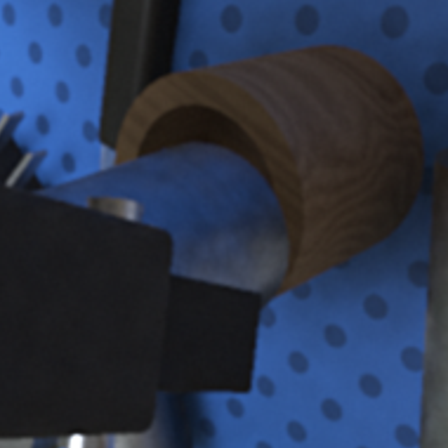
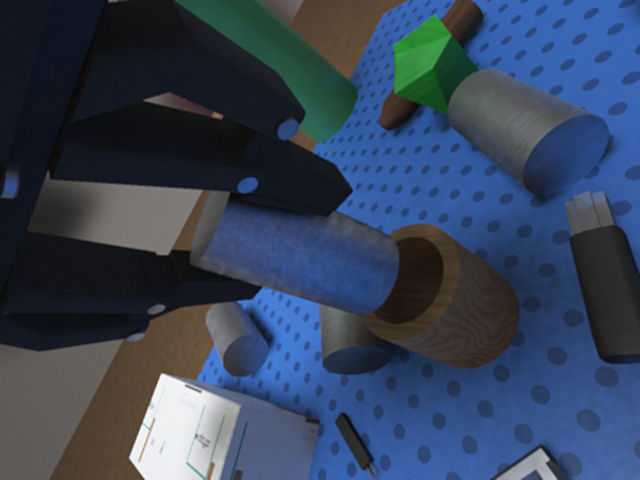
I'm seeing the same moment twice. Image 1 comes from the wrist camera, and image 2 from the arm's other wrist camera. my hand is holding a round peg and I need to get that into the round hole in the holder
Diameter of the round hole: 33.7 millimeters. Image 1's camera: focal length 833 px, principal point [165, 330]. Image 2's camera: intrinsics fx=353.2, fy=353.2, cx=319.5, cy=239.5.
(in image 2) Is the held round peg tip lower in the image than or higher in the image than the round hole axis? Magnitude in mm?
Lower, 4.1 mm

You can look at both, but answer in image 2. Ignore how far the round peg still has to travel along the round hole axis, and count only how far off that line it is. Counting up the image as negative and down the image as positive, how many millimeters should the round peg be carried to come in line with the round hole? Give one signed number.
-4.1 mm

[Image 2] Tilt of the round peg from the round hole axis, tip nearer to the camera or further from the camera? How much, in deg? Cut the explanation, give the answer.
Nearer, 4°

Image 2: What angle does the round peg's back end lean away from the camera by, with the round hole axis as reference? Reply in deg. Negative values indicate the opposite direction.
+4

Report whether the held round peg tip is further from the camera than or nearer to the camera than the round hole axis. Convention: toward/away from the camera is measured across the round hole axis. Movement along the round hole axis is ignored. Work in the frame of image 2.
Further

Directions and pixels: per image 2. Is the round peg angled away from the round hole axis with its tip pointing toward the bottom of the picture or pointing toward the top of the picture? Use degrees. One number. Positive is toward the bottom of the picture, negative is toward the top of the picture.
-6

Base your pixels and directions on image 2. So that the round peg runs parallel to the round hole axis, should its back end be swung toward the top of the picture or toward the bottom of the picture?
Up

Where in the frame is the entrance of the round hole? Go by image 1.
[200, 198]

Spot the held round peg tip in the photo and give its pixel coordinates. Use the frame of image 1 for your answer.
[204, 236]

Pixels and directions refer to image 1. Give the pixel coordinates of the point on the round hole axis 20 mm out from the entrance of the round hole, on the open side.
[123, 225]

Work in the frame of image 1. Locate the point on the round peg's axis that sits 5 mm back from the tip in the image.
[188, 244]

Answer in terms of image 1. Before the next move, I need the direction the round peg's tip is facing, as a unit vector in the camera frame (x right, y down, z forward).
[0.57, -0.35, 0.75]

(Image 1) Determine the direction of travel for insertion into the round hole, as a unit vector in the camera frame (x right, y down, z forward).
[0.67, -0.33, 0.66]

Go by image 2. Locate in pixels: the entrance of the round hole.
[402, 278]

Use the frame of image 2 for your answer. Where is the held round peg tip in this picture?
[367, 272]

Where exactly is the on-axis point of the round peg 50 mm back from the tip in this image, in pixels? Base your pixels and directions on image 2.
[242, 225]

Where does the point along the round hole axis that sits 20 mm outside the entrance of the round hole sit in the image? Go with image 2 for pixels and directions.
[364, 257]

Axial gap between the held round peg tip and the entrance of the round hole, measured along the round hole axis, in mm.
9.0 mm

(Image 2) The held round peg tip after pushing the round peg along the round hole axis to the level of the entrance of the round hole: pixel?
[383, 281]

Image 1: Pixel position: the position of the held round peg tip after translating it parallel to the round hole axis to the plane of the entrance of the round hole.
[236, 223]

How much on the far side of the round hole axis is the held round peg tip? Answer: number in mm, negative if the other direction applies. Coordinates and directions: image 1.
-6.0
